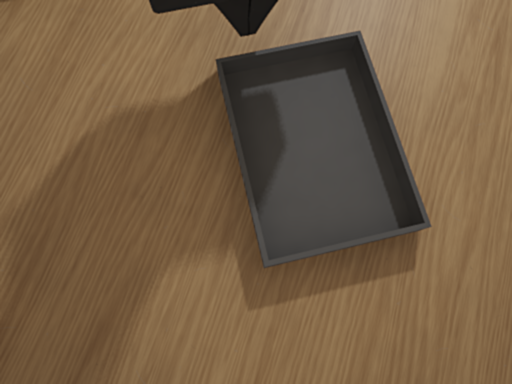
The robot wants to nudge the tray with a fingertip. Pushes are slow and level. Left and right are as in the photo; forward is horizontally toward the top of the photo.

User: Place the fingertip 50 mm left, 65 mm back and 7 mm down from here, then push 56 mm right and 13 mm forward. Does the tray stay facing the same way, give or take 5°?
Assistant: No
